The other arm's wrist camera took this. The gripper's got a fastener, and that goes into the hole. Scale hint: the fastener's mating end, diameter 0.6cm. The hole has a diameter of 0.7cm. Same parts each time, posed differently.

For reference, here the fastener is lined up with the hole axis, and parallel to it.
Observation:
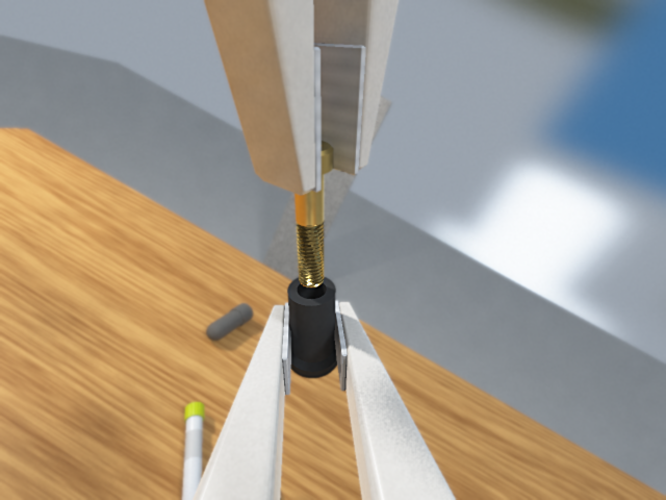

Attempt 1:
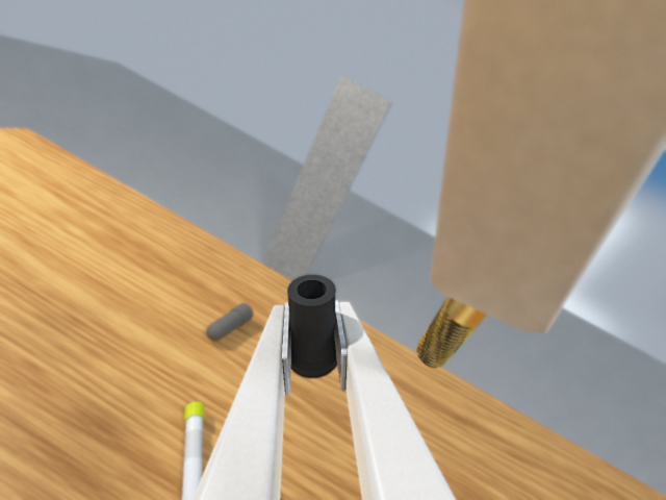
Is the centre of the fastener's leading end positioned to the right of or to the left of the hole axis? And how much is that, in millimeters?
Right, 26.0 mm
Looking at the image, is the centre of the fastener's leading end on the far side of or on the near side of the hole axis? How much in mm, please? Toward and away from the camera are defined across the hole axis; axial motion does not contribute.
Near side, 16.2 mm
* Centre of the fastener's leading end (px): [431, 353]
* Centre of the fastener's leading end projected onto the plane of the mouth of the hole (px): [429, 359]
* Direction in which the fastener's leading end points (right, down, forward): [-0.09, 0.64, 0.76]
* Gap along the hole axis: 1.7 mm

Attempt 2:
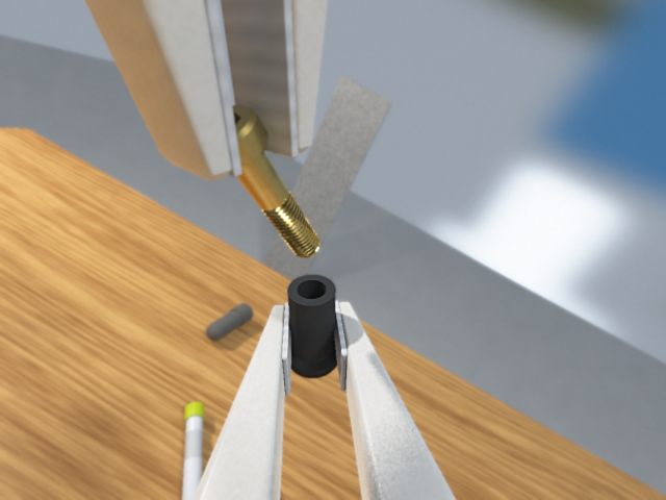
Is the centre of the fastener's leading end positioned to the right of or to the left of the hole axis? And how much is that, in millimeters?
Left, 0.7 mm
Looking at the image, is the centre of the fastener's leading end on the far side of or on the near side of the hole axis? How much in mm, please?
Near side, 1.6 mm
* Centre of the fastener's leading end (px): [307, 246]
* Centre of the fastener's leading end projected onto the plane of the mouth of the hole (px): [308, 293]
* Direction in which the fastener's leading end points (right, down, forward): [0.30, 0.51, 0.80]
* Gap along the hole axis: 13.0 mm

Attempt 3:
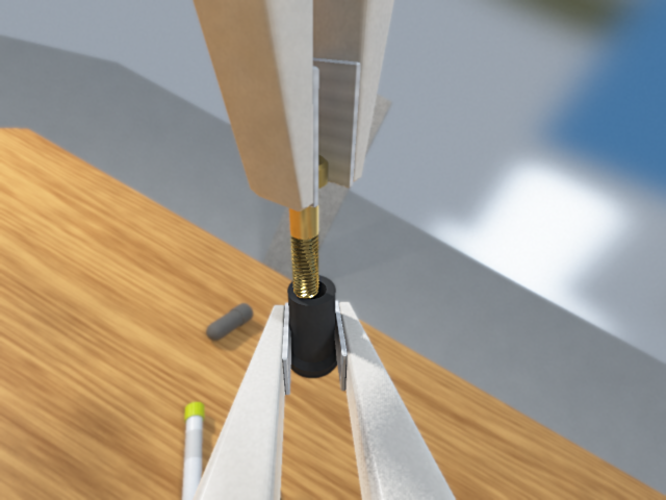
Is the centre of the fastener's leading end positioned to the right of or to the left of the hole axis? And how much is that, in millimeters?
Left, 1.3 mm
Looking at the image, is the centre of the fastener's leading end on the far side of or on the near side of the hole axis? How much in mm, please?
Near side, 1.3 mm
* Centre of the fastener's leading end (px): [306, 290]
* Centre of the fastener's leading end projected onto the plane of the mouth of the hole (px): [306, 293]
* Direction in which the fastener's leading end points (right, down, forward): [-0.03, 0.82, 0.58]
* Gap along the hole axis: 0.8 mm

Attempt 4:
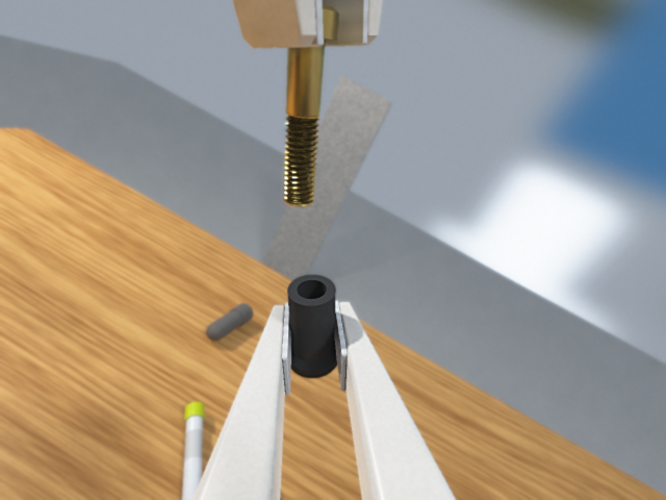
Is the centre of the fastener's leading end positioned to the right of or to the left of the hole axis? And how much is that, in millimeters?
Left, 2.1 mm
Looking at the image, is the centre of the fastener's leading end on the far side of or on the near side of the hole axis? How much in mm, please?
Near side, 0.8 mm
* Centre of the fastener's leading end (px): [298, 201]
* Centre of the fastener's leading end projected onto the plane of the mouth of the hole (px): [302, 291]
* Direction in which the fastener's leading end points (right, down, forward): [-0.10, 0.86, 0.51]
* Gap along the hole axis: 23.0 mm

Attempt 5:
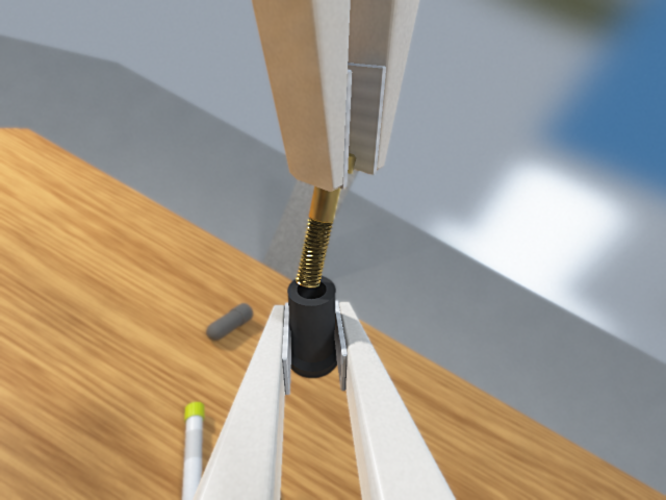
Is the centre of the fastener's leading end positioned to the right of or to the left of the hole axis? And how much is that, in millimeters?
Left, 0.9 mm
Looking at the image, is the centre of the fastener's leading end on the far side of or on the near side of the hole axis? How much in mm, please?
Far side, 1.0 mm
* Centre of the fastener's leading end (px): [307, 282]
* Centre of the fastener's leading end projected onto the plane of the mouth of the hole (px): [307, 286]
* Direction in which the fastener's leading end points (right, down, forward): [-0.22, 0.93, 0.29]
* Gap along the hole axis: 1.1 mm

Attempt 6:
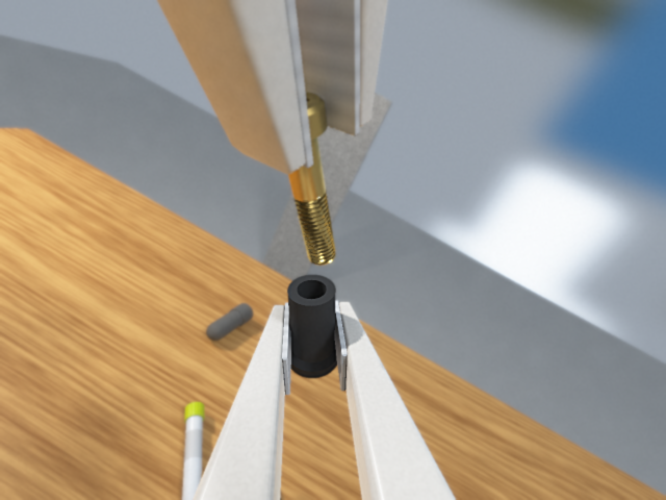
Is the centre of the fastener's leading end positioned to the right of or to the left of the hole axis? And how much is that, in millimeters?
Right, 2.4 mm
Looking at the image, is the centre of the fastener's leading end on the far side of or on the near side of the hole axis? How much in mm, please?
Near side, 3.8 mm
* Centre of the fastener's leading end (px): [322, 255]
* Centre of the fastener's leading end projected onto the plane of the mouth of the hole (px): [322, 299]
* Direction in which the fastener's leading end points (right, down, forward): [0.11, 0.70, 0.70]
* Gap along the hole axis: 12.1 mm

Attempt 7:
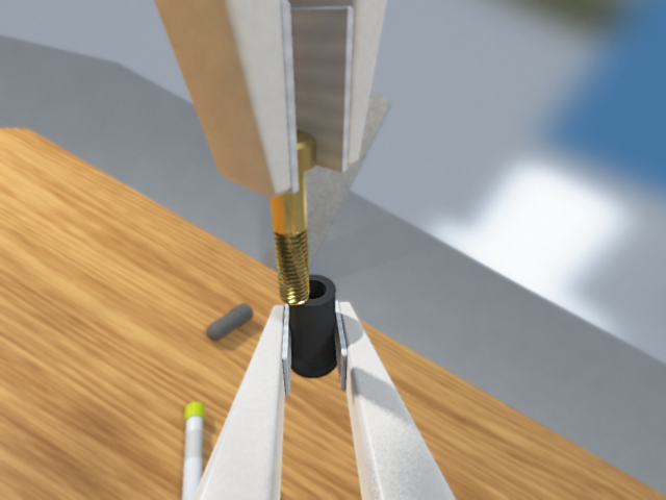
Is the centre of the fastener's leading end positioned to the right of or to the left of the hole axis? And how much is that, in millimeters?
Left, 3.7 mm
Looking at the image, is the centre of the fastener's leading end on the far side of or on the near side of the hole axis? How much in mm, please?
Near side, 10.1 mm
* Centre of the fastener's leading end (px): [294, 295]
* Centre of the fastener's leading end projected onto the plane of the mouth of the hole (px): [296, 321]
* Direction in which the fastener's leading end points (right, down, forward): [-0.02, 0.82, 0.57]
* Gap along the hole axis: 7.1 mm
